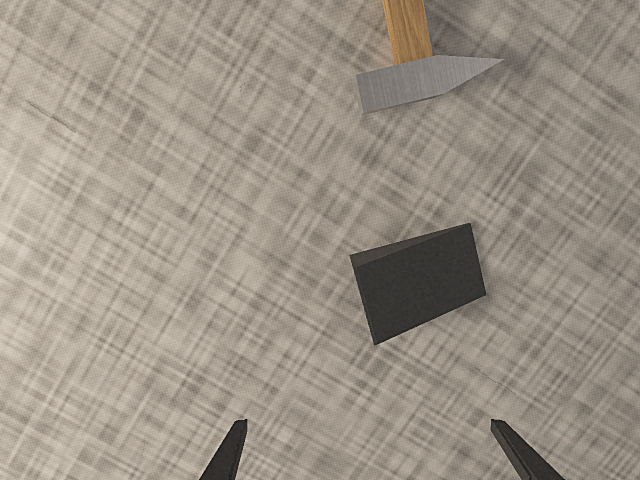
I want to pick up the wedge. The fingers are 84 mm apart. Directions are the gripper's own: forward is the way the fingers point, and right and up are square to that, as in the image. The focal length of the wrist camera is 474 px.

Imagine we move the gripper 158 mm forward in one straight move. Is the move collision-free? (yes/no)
no

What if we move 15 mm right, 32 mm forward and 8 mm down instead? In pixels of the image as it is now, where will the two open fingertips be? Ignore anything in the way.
[294, 397] and [496, 397]
